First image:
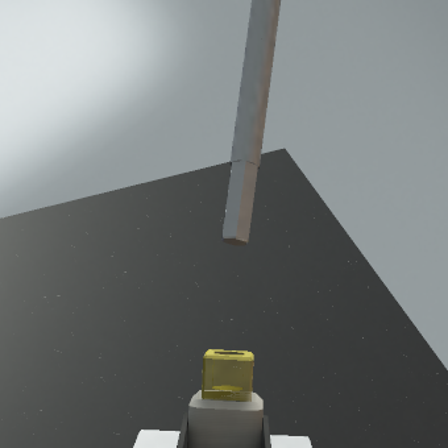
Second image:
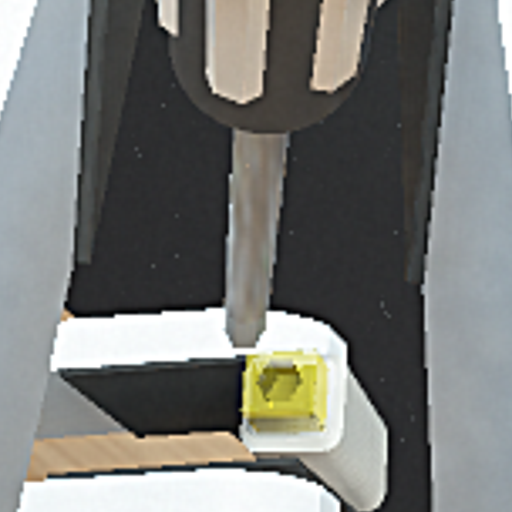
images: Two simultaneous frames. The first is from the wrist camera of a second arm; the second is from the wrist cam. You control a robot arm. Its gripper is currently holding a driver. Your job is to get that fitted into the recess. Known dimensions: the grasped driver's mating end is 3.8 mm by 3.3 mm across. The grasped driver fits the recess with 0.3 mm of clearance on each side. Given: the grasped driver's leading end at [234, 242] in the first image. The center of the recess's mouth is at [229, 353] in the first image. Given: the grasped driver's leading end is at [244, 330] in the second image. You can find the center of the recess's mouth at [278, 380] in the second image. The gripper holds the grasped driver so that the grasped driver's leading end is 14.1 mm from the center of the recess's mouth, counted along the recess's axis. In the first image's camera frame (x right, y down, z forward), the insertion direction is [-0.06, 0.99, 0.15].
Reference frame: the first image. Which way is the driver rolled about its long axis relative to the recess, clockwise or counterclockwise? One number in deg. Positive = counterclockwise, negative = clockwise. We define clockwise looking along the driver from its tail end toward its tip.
+4

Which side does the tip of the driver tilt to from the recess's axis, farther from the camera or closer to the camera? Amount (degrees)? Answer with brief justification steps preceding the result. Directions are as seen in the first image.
If it were straight, the driver would be seen about 90° from end-on
It's seen about 105° from end-on
Its tail end leans 105 - 90 = 15° farther from the camera, so its tip points closer to the camera
Answer: 15 degrees closer

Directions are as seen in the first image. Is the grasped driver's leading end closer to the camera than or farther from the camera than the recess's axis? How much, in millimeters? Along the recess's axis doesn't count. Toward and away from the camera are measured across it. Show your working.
The first image: tip at [234, 242], recess at [229, 353]
The second image: tip at [244, 330], recess at [278, 380]
Let g be the gap along the axis, d the offset away from the first image's camera, and s the offset to the right in the first image
s ≈ 0.0 mm
In the first image it looks 14.0 mm out along the axis: 0.99 g + 0.12 d = 14.0
In the second image it looks 0.1 mm across the axis (right is positive): 0.79 d - 0.61 s = 0.1
Solving: g = 14.1 mm, d = 0.1 mm
Answer: 0.1 mm farther

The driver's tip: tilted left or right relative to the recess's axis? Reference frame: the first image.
left
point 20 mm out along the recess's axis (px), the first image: [236, 194]
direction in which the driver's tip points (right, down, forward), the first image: [-0.12, 0.99, -0.12]
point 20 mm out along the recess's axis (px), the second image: [227, 308]
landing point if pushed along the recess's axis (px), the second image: [280, 380]
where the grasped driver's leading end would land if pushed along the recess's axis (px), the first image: [229, 353]
